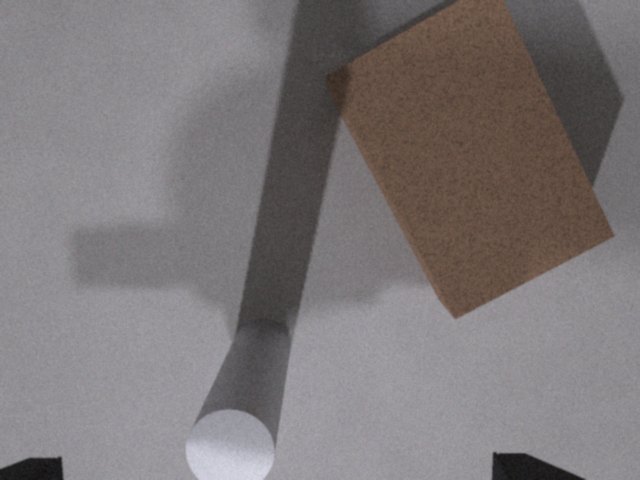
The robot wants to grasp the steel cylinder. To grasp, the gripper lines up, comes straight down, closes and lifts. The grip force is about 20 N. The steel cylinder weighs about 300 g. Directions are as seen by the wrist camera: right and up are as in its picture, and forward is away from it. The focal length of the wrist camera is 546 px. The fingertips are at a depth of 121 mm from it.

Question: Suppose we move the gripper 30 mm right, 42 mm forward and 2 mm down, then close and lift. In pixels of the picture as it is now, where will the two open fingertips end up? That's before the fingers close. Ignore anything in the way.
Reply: [229, 421] and [547, 418]

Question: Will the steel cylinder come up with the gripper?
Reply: No.
